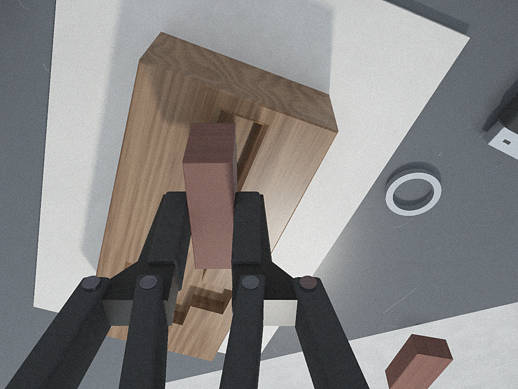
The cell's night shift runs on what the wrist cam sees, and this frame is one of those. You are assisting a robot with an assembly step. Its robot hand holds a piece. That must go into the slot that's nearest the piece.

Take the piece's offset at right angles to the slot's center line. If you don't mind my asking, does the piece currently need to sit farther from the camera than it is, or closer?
farther
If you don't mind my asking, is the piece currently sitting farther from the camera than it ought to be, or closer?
closer
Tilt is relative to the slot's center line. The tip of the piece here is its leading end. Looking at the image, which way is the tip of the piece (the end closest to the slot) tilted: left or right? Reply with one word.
left
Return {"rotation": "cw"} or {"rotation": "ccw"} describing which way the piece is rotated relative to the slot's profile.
{"rotation": "ccw"}
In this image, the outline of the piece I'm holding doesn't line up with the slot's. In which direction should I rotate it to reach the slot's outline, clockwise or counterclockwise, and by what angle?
Clockwise, 20.1°.
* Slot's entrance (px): [222, 171]
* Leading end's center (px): [217, 177]
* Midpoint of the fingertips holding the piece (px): [214, 206]
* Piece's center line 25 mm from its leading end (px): [212, 220]
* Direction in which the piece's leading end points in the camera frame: [0.00, -0.60, 0.80]
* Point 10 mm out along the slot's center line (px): [219, 185]
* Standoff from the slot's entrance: 7 mm
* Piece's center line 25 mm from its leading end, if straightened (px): [209, 219]
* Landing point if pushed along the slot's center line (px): [219, 167]
